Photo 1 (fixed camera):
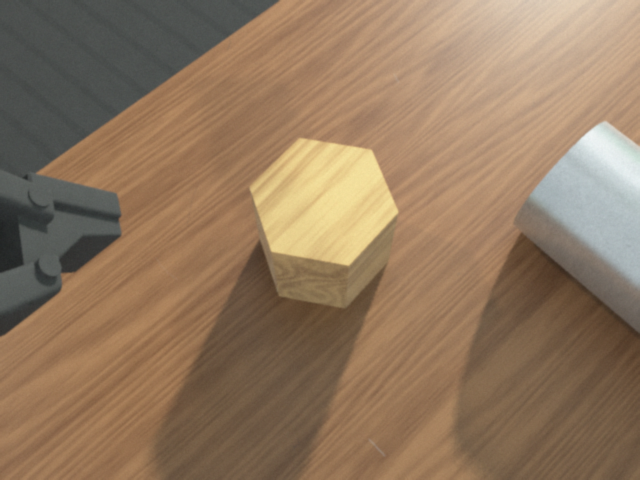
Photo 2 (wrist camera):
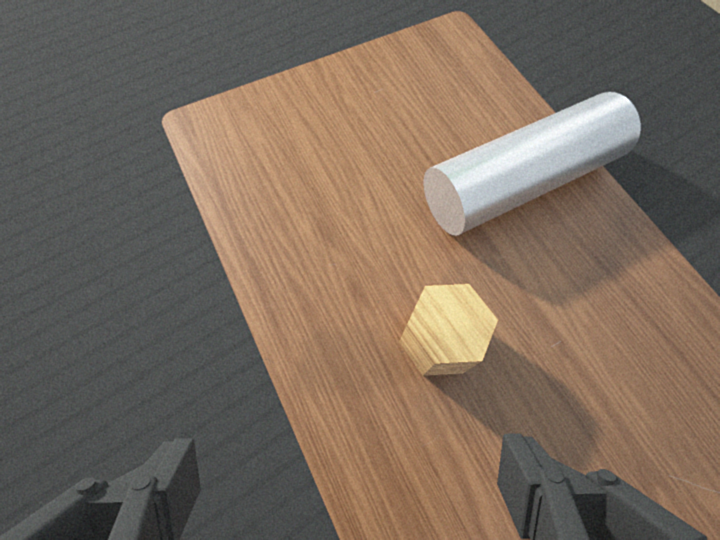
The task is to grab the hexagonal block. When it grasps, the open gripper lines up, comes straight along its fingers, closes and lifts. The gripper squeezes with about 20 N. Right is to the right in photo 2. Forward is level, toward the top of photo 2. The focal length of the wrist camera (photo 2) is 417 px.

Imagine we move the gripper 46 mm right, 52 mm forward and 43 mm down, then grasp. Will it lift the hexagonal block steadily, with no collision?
Yes.

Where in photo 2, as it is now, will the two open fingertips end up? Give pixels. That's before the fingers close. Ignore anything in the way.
(342, 340) and (551, 338)
